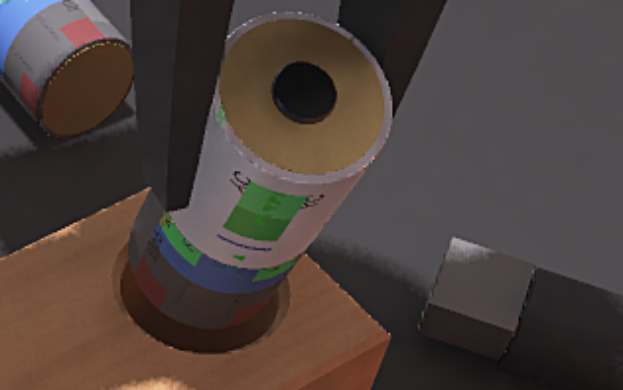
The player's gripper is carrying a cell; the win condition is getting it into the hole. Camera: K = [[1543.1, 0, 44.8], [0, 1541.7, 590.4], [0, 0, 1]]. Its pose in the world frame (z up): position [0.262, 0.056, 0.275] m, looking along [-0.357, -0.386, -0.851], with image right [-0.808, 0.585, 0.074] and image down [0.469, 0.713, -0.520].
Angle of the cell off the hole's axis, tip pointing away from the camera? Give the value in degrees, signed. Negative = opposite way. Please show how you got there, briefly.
If it were straight, the cell would be seen about 45° from end-on
It's seen about 30° from end-on
Its back end leans 45 - 30 = 15° toward the camera, so its tip points away from the camera
So: +15
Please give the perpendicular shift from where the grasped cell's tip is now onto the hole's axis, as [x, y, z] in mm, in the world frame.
[0.5, 1.3, 0.0]
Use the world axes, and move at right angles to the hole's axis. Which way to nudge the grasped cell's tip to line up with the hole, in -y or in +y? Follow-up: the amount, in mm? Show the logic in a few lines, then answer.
Move right ≈ 0.6 mm, along [-0.66, 0.75, 0.00]
Move away from the camera ≈ -1.3 mm, along [-0.75, -0.66, 0.00]
y: 0.6 × 0.75 + -1.3 × -0.66 = 1.3 mm
So: +y, 1.3 mm
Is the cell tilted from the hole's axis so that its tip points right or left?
Left
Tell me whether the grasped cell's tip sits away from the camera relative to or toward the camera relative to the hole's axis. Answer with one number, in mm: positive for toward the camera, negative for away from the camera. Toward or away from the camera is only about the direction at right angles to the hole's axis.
-1.3
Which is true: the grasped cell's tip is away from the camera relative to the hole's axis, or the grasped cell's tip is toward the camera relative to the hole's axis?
Away
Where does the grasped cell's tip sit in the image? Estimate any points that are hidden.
[203, 257]
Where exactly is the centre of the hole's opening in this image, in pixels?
[201, 285]
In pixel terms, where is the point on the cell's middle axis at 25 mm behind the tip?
[248, 184]
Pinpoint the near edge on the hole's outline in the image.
[187, 344]
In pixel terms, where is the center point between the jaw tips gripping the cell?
[255, 177]
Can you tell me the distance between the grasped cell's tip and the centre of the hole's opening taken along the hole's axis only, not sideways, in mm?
5.3 mm
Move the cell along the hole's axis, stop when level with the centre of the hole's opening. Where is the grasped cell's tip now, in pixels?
[198, 278]
